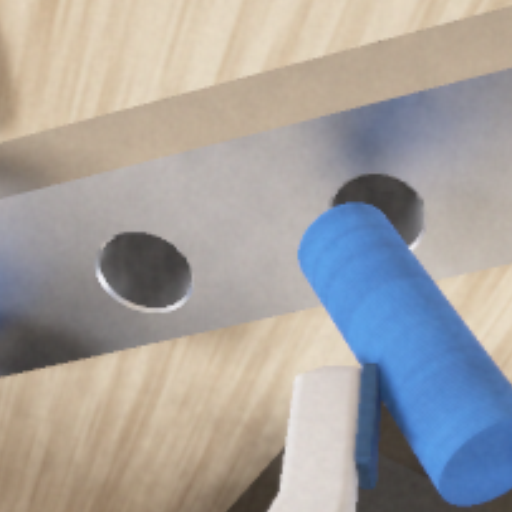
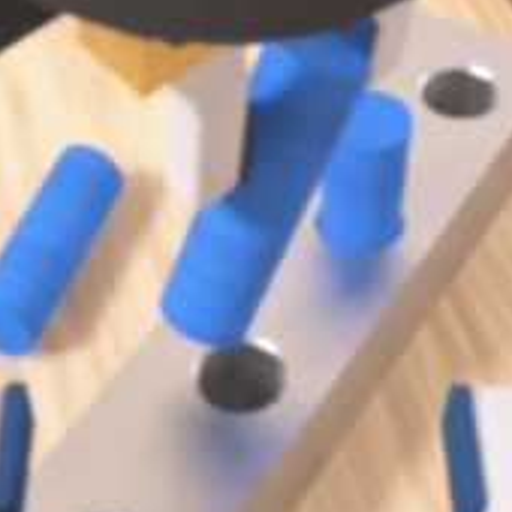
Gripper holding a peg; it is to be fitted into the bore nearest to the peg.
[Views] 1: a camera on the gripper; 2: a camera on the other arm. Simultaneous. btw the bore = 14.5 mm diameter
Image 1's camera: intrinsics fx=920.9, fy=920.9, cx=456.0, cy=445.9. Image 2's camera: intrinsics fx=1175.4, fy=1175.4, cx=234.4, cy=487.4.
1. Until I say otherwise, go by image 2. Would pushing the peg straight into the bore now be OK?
No. Swing the peg's rear end 24° to the left and 13° toward the viewer, pivoting on its tip. Move the peg 0.0054 m to the right and 0.0005 m toward the viewer. Then push it straight in.
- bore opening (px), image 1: [377, 218]
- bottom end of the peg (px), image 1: [345, 246]
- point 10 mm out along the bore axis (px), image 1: [374, 254]
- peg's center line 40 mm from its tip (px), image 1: [478, 441]
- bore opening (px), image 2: [241, 375]
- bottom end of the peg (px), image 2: [202, 316]
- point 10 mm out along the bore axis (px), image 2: [239, 334]
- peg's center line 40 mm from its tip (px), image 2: [309, 74]
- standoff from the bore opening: 0.0140 m
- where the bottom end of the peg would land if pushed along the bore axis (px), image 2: [207, 374]
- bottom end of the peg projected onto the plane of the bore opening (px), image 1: [351, 196]
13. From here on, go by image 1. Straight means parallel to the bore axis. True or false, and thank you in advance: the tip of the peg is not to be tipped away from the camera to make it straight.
False
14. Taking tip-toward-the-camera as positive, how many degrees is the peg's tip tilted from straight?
2 degrees
